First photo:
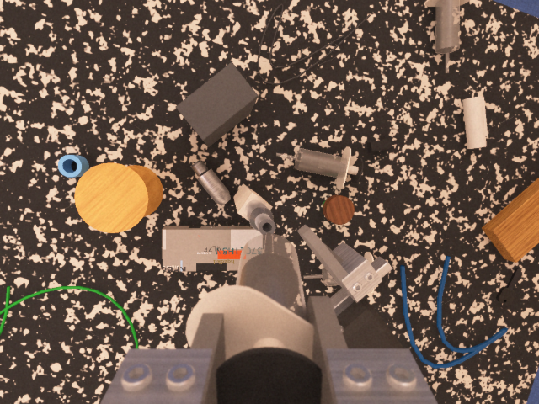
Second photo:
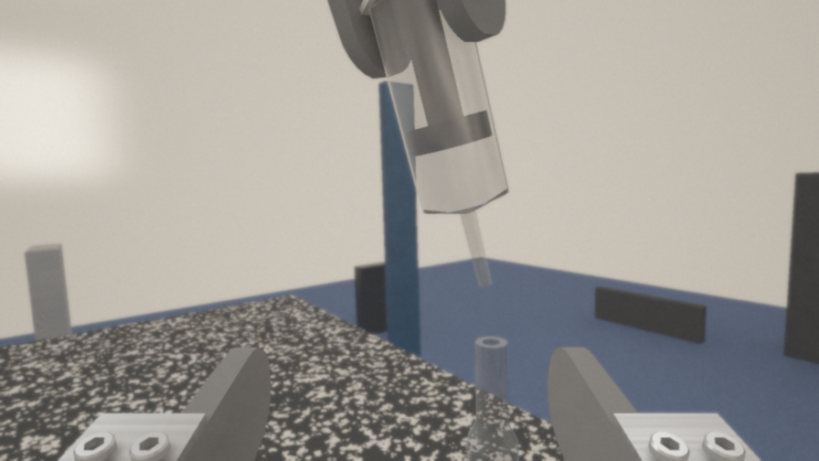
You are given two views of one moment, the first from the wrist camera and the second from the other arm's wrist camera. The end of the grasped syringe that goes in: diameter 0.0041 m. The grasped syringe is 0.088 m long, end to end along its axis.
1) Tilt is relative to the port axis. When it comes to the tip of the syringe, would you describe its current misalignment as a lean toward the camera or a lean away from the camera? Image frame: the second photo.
Away
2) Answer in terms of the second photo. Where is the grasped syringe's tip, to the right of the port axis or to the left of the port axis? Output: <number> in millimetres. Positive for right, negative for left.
-1
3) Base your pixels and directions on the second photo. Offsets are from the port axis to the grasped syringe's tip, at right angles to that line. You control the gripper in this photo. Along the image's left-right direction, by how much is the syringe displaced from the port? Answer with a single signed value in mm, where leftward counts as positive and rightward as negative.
+1 mm
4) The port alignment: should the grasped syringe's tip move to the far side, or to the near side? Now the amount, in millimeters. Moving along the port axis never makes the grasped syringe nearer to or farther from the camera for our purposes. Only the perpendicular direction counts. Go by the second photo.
far side, 1 mm
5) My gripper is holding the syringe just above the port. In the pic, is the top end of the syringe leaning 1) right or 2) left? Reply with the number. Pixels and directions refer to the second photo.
2
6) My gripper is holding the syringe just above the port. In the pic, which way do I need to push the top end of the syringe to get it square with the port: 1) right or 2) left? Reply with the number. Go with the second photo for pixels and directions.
1
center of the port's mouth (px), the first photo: (267,227)
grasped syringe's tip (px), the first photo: (269,235)
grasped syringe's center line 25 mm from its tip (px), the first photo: (269,262)
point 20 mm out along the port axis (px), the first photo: (272,235)
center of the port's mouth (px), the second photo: (491,342)
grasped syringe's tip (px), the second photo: (485,284)
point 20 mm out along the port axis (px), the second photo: (490,267)
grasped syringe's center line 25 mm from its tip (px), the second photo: (463,191)
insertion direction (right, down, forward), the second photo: [0.03, 0.99, 0.11]
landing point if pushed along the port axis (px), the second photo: (486,342)
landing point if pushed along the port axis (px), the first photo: (265,229)
